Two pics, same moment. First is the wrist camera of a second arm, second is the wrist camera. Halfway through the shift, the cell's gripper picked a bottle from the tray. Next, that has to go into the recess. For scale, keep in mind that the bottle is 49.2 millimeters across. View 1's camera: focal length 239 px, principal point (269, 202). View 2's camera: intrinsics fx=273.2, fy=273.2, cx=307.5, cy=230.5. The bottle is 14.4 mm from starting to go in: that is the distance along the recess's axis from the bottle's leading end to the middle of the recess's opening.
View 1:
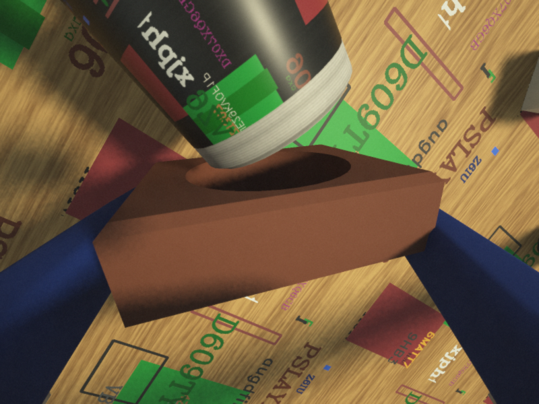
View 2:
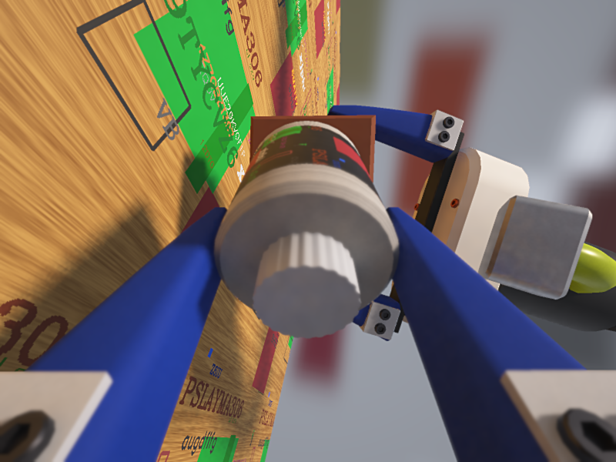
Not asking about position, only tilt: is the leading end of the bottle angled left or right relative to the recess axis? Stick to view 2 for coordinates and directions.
left
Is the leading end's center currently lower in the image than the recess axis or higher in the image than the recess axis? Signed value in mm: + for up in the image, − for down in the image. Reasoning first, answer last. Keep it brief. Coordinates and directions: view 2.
Leading end at (306, 177), recess at (309, 189)
Gap along the axis ≈ 14.4 mm
Pushed straight in, it lands at (309, 182)
Its miss has a component of 6.6 px up in the image
Scale that way ≈ 2.02 px/mm
Offset = 6.6 / 2.02 = 3.3 mm
=> 3.3
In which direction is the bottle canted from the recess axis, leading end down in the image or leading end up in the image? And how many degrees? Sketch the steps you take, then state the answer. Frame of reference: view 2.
Leading end at (306, 177)
50 mm back along its center line: (306, 246)
If it were straight, that would be at (285, 146)
The difference has a component of 96.9 px down in the image
At about 3.59 px/mm, that's 96.9 / 3.59 = 27.0 mm
Its back end leans asin(27.0 / 50) = 33° that way, so its leading end points up in the image
=> up, 33°
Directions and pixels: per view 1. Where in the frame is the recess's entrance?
(267, 165)
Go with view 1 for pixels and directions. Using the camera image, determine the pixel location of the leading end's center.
(274, 117)
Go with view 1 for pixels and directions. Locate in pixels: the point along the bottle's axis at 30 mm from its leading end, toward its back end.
(209, 12)
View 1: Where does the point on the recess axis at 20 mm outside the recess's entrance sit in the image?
(263, 98)
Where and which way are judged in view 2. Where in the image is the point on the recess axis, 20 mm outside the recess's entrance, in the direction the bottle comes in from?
(305, 183)
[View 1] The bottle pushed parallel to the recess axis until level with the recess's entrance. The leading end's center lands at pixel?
(277, 164)
